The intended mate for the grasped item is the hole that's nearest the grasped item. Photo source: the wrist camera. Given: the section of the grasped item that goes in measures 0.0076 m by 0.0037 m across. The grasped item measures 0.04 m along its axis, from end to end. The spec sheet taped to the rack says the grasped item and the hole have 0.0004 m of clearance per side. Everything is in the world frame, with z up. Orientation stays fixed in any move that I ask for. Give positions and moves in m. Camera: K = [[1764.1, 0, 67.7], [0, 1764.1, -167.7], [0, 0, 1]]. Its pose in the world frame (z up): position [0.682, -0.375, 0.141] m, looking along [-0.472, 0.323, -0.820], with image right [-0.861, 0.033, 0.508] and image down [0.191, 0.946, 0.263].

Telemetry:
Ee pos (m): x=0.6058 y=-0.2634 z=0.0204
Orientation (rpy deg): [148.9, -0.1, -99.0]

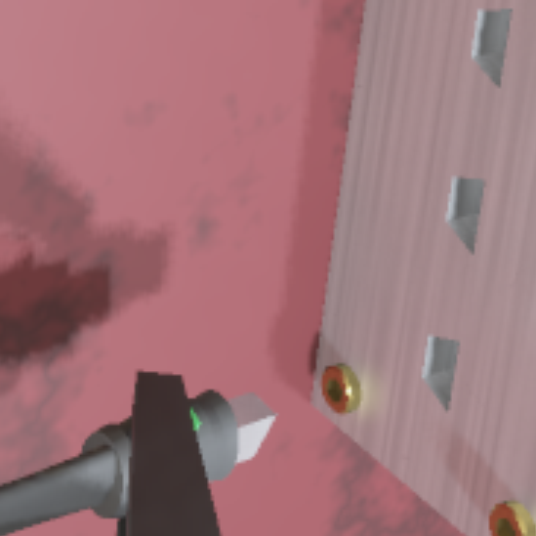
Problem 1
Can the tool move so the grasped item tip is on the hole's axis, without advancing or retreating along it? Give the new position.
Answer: x=0.6061 y=-0.2612 z=0.0177

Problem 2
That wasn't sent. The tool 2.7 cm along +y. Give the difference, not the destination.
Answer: x=0.0000 y=0.0270 z=0.0000
